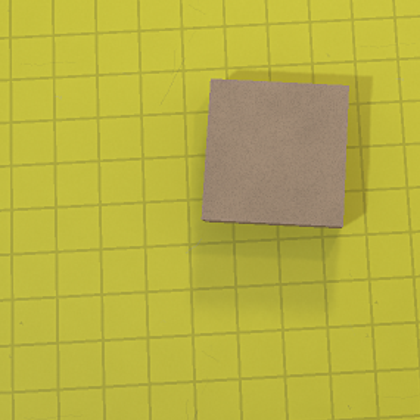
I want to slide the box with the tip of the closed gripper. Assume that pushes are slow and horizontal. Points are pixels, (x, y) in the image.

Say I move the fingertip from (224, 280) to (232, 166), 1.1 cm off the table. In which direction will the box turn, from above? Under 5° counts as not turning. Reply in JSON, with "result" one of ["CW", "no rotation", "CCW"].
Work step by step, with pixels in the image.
In the image, it goes mostly up.
The center of mass is at (276, 154).
The push's line passes left of the center of mass.
Pushing up, left of the center of mass, turns it clockwise.
Answer: {"result": "CW"}
